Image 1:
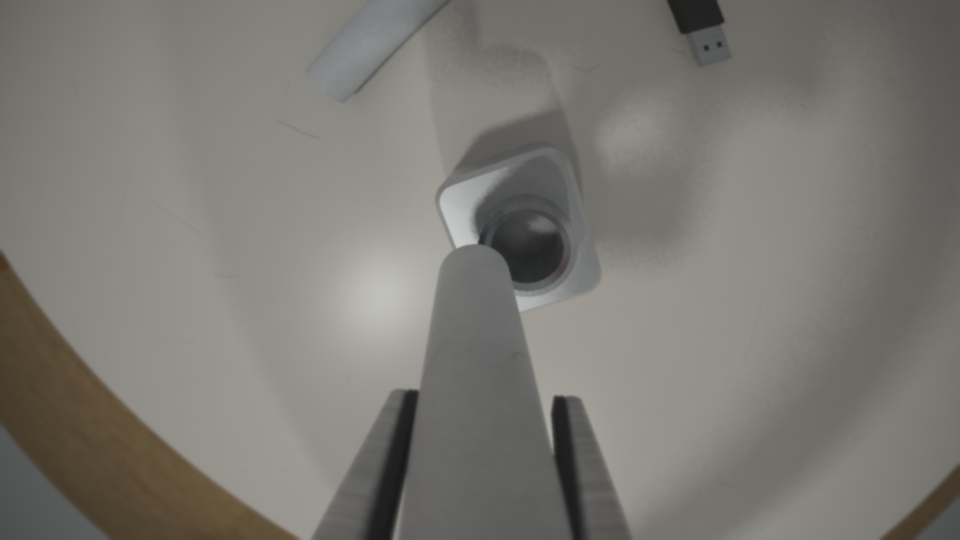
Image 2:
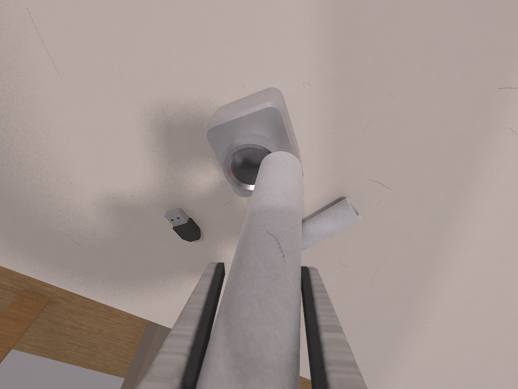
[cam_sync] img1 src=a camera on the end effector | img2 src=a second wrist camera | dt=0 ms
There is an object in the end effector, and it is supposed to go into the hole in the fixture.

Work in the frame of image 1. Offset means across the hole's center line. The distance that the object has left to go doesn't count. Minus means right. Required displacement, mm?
-13 mm

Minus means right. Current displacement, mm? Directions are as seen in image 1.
13 mm

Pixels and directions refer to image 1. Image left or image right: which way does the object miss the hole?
Image left

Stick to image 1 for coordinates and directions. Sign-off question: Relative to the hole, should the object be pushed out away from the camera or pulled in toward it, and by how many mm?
In toward the camera, 5 mm

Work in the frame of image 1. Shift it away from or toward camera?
Toward

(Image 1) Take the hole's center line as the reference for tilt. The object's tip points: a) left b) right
a

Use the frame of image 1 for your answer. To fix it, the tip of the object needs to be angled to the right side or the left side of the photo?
It needs to be angled to the right side.
